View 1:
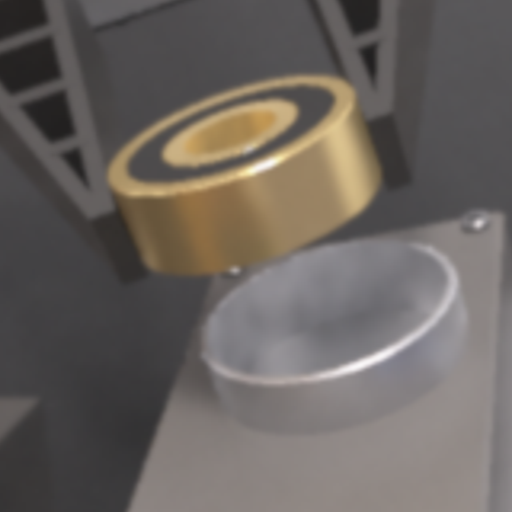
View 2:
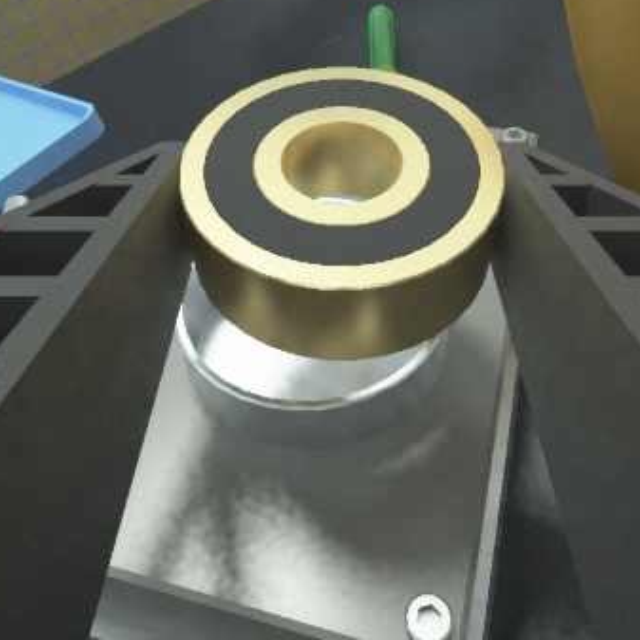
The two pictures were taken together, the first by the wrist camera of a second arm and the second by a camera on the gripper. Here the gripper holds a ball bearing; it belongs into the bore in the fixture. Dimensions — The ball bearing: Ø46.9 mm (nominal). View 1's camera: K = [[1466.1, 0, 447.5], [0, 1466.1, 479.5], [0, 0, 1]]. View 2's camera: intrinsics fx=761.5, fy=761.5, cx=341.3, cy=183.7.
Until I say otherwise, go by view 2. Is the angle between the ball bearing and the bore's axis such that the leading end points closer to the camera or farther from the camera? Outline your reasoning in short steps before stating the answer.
Leading end at (341, 234)
10 mm back along its center line: (341, 189)
If it were straight, that would be at (339, 186)
The difference has a component of 2.3 px closer to the camera
At about 4.4 px/mm, that's 2.3 / 4.4 = 0.5 mm
Its back end leans asin(0.5 / 10) = 3° that way, so its leading end points farther from the camera
=> Farther

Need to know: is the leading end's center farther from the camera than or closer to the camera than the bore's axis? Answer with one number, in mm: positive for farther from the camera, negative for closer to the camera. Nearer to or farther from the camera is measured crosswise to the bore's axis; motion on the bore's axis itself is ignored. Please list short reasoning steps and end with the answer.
View 2: leading end at (341, 234), bore at (311, 288)
View 1: leading end at (260, 210), bore at (326, 305)
Let g be the gap along the axis, d the offset away from view 2's camera, and s the offset to the right in view 2
s ≈ 5.8 mm
In view 2 it looks 8.0 mm out along the axis: 0.66 g + 0.75 d - 0.02 s = 8.0
In view 1 it looks 20.3 mm out along the axis: 0.89 g - 0.46 d - 0.03 s = 20.3
Solving: g = 19.7 mm, d = -6.5 mm
=> -6.5

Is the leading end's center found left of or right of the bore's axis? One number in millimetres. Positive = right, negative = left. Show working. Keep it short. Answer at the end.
Leading end at (341, 234), bore at (311, 288)
Gap along the axis ≈ 19.7 mm
Pushed straight in, it lands at (346, 313)
Its miss has a component of 32.5 px right
Scale that way ≈ 5.59 px/mm
Offset = 32.5 / 5.59 = 5.8 mm
=> 5.8

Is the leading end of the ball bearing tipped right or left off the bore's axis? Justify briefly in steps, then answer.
Leading end at (341, 234)
10 mm back along its center line: (341, 189)
If it were straight, that would be at (339, 186)
The difference has a component of 2.3 px right
At about 6.66 px/mm, that's 2.3 / 6.66 = 0.3 mm
Its back end leans asin(0.3 / 10) = 2° that way, so its leading end points left
=> Left

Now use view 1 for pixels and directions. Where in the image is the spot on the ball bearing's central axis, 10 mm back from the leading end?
(241, 161)

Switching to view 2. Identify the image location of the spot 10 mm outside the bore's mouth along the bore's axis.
(307, 250)

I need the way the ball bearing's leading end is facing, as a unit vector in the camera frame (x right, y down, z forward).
[0.00, 0.72, 0.69]

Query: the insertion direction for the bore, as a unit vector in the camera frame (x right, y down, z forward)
[0.04, 0.75, 0.66]

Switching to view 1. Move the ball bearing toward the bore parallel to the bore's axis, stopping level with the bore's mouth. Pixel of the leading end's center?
(291, 301)

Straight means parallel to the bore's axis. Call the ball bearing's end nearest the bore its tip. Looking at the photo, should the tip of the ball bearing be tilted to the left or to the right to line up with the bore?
To the left.

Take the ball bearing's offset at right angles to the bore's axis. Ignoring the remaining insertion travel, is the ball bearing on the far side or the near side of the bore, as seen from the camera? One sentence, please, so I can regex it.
It is on the far side.
